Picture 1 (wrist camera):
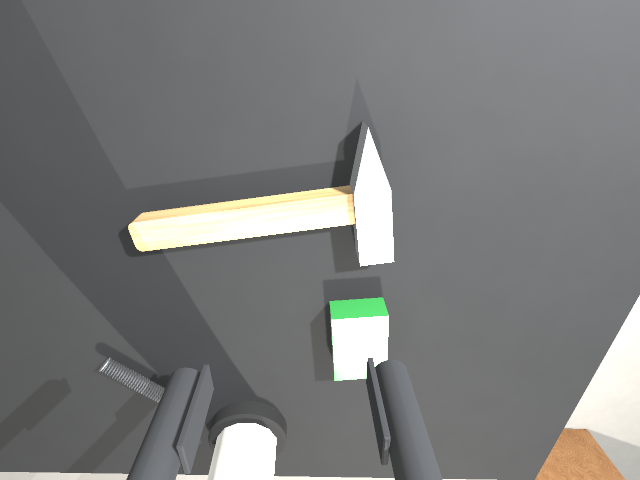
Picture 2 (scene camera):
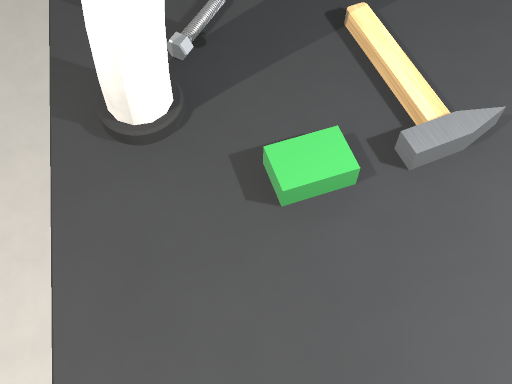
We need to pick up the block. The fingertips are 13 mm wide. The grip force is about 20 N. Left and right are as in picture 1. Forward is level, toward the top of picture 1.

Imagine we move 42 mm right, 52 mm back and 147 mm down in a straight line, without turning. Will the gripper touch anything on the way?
No.
